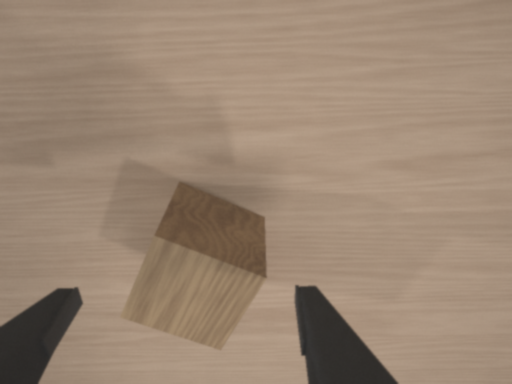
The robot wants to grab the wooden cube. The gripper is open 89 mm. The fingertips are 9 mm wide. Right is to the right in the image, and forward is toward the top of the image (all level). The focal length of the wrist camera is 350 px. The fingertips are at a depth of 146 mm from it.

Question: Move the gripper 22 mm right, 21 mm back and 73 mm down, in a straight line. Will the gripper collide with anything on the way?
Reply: Yes.

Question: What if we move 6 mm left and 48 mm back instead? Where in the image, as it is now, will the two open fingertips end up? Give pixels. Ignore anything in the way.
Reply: [91, 369] and [277, 368]

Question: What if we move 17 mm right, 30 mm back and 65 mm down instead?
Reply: [166, 256] and [309, 254]

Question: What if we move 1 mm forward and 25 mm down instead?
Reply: [104, 255] and [289, 253]

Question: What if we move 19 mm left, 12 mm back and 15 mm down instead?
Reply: [60, 291] and [249, 289]

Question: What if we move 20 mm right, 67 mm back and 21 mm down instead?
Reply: [161, 358] and [321, 357]

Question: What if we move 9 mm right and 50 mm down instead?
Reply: [139, 229] and [303, 227]
